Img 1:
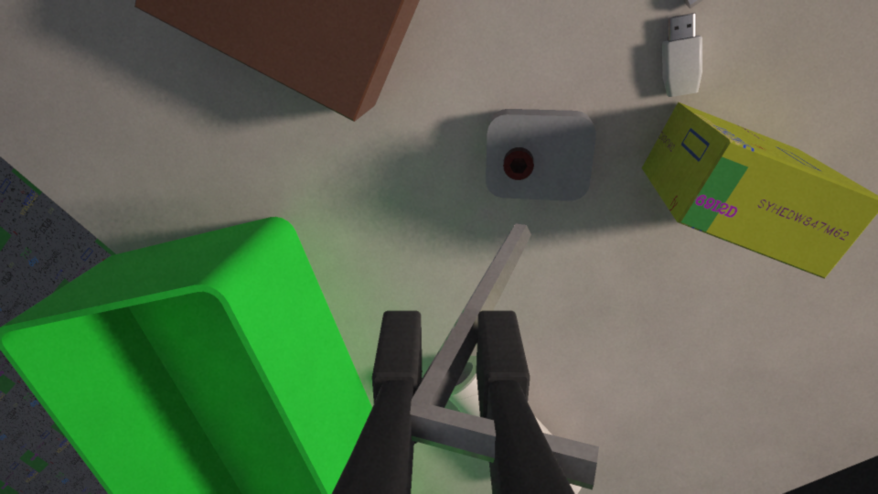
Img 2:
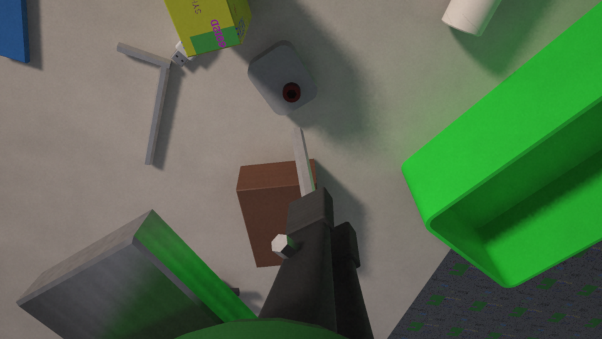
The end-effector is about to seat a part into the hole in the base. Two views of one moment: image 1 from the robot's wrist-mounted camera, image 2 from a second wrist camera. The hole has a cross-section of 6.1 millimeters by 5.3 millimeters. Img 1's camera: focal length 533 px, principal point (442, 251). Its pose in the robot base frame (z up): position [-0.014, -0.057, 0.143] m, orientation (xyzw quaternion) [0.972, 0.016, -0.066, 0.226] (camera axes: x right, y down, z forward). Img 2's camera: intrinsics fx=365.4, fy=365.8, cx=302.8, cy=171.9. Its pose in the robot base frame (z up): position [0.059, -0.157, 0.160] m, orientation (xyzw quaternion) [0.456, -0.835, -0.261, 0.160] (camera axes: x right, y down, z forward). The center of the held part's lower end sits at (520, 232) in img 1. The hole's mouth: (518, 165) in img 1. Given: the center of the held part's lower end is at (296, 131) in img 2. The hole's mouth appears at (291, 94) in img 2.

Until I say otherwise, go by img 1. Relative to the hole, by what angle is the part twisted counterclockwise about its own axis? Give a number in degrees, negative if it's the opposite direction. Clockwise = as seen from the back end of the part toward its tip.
0

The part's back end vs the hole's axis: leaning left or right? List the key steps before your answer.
Tip at (520, 232)
50 mm back along its center line: (463, 336)
If it were straight, that would be at (519, 345)
The difference has a component of 56.1 px left
At about 5.52 px/mm, that's 56.1 / 5.52 = 10.2 mm
Its back end leans asin(10.2 / 50) = 12° that way, so its tip points right
=> left

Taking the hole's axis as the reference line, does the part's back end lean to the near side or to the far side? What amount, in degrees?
near side, 1 deg

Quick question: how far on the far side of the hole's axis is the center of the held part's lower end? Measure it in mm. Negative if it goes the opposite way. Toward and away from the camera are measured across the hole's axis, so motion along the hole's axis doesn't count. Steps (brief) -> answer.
Img 1: tip at (520, 232), hole at (518, 165)
Img 2: tip at (296, 131), hole at (291, 94)
Let g be the gap along the axis, d the offset away from img 1's camera, and s the offset to the right in img 1
s ≈ 1.1 mm
In img 1 it looks 17.3 mm out along the axis: 0.29 g + 0.96 d - 0.01 s = 17.3
In img 2 it looks 16.6 mm out along the axis: 0.4 g - 0.53 d - 0.75 s = 16.6
Solving: g = 48.2 mm, d = 3.5 mm
=> 3.5
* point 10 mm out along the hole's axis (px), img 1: (518, 174)
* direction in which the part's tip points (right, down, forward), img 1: [0.33, -0.41, 0.85]
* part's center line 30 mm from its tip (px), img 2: (305, 178)
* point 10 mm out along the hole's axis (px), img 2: (291, 101)
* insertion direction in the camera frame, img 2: [-0.03, -0.58, 0.81]
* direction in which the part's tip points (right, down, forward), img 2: [-0.13, -0.71, 0.69]
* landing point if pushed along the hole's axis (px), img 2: (295, 89)
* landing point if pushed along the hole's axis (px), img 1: (521, 175)

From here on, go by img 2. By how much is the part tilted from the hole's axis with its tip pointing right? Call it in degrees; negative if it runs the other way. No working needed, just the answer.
-6

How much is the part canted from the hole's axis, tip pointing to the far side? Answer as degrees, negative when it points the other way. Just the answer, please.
-10

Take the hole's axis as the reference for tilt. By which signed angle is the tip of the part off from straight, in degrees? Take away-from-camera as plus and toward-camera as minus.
-10°
